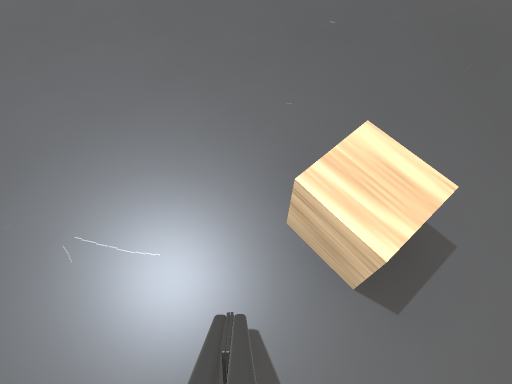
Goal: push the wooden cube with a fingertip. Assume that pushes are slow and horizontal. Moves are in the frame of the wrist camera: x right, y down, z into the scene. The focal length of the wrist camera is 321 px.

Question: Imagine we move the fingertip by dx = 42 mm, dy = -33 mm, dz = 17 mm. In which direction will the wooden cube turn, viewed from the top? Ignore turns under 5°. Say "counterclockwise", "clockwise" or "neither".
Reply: neither
